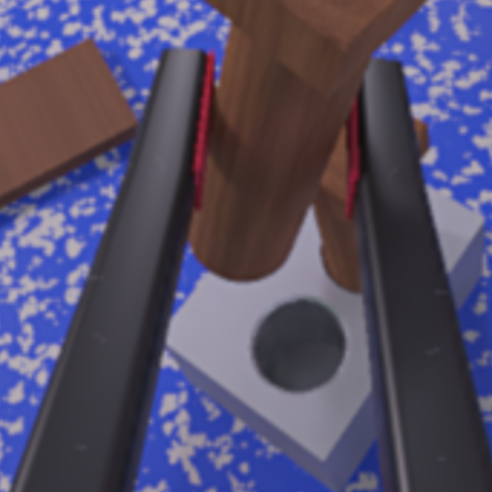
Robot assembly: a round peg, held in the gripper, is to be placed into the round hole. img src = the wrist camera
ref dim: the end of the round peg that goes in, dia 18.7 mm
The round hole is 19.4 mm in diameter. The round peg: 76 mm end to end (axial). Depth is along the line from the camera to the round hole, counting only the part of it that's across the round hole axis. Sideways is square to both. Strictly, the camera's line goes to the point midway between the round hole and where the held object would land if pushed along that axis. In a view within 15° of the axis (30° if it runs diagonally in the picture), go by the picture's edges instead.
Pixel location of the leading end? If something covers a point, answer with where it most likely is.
[240, 234]

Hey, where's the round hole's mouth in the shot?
[299, 343]

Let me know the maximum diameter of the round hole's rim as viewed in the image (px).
96

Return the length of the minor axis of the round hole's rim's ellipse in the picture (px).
90

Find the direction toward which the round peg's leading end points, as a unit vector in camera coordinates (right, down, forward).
[-0.20, 0.60, 0.77]

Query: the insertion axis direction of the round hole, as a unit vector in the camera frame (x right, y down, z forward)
[0.11, 0.59, 0.80]

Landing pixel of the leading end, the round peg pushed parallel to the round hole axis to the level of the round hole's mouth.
[278, 327]

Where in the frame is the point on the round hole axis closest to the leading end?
[265, 252]

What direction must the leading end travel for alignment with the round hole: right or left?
right

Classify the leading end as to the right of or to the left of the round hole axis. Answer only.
left

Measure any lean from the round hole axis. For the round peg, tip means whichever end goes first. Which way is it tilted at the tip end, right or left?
left

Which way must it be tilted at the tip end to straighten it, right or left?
right

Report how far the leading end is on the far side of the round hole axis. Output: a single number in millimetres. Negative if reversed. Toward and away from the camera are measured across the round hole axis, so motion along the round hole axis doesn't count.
4.9
